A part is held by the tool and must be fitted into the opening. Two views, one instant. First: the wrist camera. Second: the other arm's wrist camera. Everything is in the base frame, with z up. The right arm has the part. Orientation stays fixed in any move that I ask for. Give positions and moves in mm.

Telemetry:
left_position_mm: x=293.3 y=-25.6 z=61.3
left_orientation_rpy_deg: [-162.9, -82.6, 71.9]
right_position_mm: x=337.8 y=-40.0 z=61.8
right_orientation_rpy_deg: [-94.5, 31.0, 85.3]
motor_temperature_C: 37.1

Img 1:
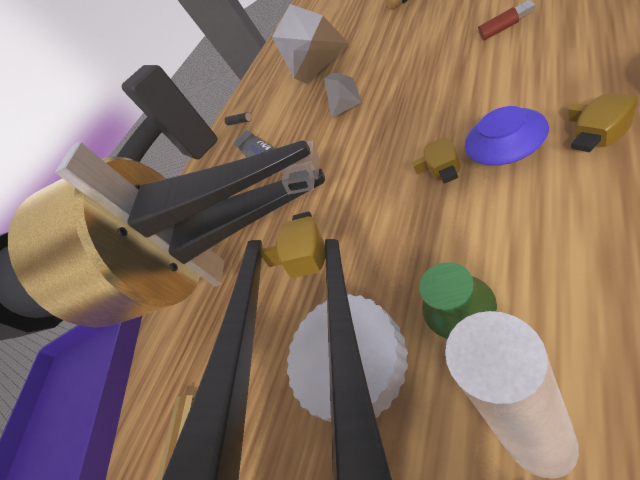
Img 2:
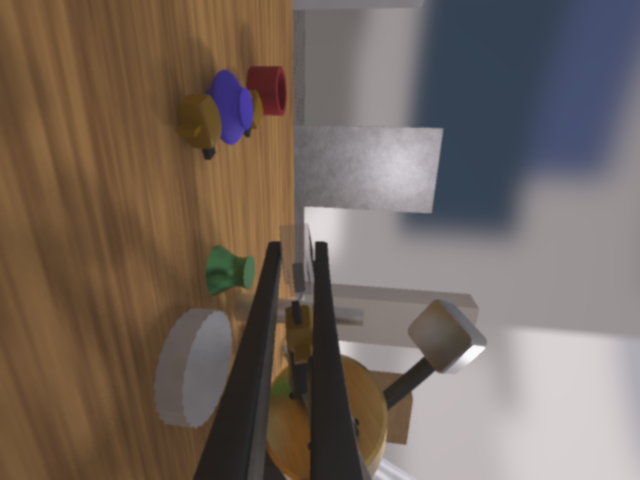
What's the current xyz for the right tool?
x=337.8 y=-40.0 z=61.8
